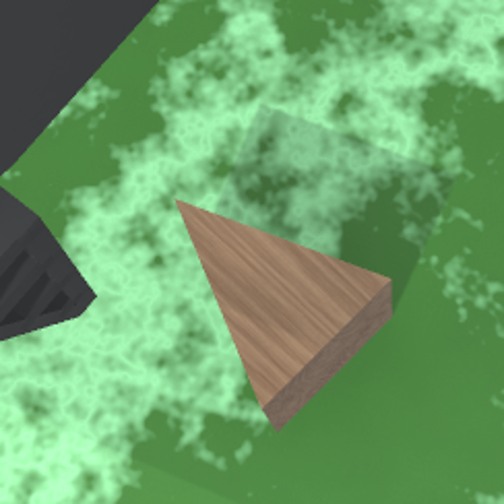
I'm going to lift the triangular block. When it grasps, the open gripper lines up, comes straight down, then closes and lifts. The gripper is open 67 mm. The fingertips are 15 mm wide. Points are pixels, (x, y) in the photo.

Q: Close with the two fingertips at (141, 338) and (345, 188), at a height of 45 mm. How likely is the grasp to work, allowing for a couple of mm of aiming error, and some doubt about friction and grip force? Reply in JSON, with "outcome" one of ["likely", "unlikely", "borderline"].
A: {"outcome": "borderline"}
